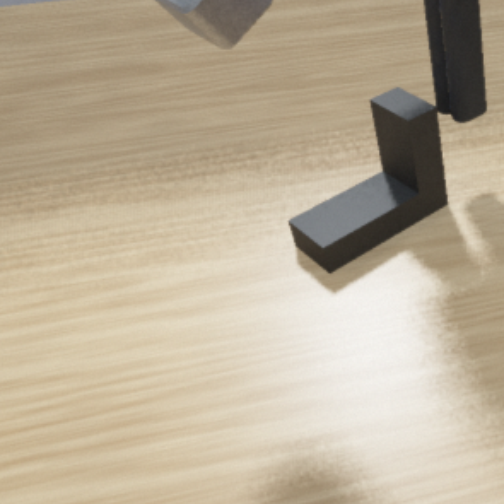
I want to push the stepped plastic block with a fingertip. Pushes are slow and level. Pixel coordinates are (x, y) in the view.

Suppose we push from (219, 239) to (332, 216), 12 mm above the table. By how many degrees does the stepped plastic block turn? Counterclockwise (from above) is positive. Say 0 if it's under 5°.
8
